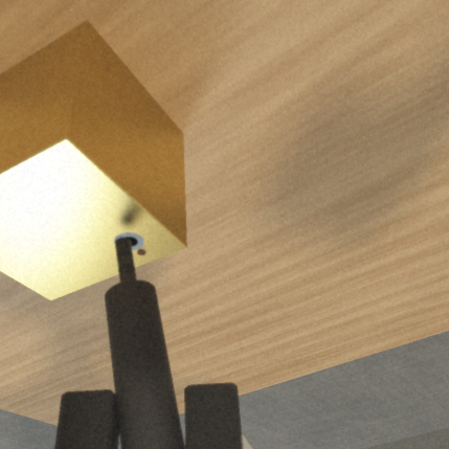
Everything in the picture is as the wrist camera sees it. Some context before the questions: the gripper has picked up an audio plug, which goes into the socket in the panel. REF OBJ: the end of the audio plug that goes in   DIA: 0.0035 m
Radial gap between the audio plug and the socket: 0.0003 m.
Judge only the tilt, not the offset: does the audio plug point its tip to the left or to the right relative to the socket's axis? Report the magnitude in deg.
9° left
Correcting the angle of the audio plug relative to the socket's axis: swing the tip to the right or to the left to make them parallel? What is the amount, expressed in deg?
9° right
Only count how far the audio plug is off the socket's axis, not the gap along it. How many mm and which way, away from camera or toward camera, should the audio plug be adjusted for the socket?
4 mm away from the camera.
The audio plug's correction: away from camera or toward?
Away from the camera.
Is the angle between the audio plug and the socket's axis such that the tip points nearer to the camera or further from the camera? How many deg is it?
1° further
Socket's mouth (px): (129, 241)
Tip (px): (122, 240)
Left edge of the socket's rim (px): (119, 241)
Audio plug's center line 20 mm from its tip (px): (134, 320)
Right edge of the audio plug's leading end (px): (128, 239)
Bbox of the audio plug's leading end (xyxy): [116, 236, 128, 243]
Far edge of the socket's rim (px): (128, 246)
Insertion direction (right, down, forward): [-0.05, -0.77, 0.63]
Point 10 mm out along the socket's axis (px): (127, 278)
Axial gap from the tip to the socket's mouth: 3 mm
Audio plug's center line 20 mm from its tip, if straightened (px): (117, 322)
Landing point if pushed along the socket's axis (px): (123, 230)
